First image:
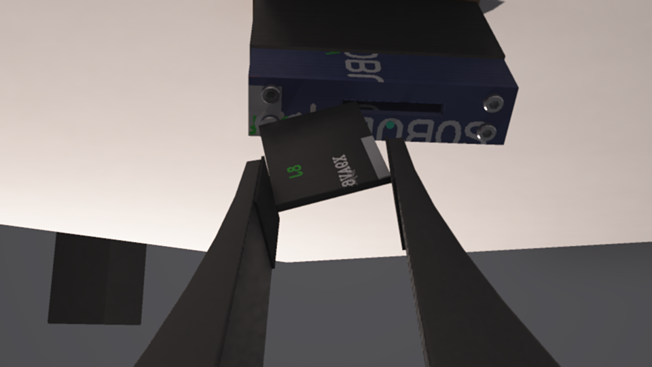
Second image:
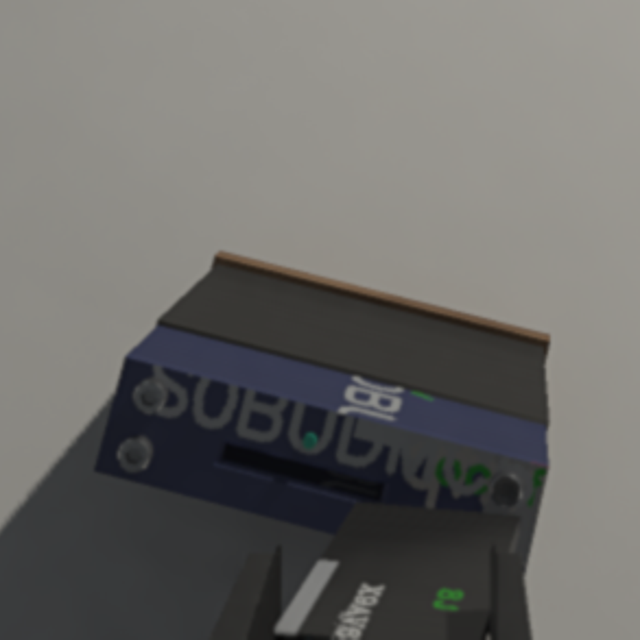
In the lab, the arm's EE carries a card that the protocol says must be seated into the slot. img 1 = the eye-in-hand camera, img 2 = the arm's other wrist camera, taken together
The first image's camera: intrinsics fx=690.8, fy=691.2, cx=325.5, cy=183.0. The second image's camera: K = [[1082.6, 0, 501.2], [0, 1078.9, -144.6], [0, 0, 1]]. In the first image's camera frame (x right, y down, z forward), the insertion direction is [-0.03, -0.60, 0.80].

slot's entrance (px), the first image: [392, 108]
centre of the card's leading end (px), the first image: [308, 116]
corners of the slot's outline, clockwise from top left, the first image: [343, 101], [442, 105], [440, 114], [342, 110]
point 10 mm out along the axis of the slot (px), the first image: [397, 130]
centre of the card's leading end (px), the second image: [437, 516]
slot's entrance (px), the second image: [301, 474]
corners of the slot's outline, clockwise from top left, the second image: [224, 444], [384, 486], [379, 503], [219, 461]
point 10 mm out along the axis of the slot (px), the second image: [287, 506]
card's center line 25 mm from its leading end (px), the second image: [390, 616]
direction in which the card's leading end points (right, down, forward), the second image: [0.17, 0.12, 0.98]
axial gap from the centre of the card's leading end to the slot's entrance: 3.9 mm
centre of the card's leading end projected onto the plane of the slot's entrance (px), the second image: [439, 503]
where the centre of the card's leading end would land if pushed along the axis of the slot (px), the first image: [307, 108]

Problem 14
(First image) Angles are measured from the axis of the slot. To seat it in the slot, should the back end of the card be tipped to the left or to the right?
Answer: left

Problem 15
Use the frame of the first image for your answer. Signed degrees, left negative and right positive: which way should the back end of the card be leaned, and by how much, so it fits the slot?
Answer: -9°

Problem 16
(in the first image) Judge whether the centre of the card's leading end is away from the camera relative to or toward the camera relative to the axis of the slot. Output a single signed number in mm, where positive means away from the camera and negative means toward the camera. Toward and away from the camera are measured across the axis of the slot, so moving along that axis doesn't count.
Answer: -2.9

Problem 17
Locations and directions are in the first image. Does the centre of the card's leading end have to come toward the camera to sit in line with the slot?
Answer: no

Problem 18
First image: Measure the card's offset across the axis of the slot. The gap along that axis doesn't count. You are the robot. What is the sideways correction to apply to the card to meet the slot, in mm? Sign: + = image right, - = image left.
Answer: +20.4 mm

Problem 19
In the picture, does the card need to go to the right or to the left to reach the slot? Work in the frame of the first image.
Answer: It needs to go to the right.

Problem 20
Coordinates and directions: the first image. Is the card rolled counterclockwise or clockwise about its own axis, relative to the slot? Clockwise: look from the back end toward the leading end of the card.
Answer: counterclockwise

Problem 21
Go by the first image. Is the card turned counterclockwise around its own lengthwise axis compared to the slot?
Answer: yes

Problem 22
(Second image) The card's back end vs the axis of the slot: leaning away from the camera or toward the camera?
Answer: away
